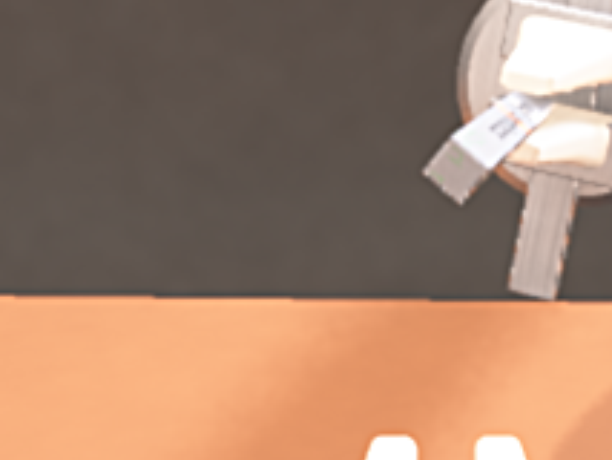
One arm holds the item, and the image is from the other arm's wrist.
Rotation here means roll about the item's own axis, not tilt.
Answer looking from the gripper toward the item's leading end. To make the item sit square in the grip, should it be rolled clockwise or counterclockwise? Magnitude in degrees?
Clockwise, 29°

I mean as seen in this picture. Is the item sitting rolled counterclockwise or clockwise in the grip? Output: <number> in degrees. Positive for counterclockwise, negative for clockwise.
-29

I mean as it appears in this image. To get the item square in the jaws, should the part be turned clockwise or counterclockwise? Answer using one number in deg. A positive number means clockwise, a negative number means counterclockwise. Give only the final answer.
-29

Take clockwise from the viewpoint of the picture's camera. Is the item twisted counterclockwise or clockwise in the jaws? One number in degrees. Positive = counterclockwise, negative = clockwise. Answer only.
-29
